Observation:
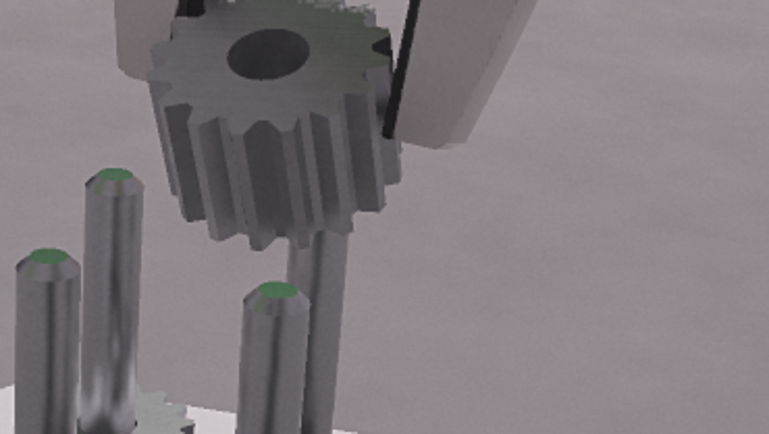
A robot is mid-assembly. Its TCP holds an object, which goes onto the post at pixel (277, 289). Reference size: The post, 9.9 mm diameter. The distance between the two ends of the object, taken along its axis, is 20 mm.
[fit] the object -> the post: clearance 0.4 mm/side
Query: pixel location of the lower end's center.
x=286, y=170
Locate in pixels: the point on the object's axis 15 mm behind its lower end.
x=272, y=82
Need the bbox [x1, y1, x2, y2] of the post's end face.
[257, 281, 297, 298]
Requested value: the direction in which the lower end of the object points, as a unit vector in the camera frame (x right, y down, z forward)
[0.14, 0.74, 0.66]
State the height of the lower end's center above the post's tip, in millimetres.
25.4 mm
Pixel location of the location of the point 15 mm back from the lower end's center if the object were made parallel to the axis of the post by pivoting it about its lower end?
x=293, y=63
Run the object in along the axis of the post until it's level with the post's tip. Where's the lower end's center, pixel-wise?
x=274, y=340
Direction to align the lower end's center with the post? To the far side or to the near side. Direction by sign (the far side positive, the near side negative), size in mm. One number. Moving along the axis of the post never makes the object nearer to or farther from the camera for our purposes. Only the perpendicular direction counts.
+16.5
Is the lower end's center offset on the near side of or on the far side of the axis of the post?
near side
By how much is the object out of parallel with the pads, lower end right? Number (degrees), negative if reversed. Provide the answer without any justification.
0
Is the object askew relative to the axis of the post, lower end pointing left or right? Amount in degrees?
right, 10°
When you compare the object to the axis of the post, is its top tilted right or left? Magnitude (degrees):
left, 10°
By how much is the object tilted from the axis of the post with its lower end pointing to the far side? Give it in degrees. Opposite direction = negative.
+20
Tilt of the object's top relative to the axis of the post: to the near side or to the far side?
near side
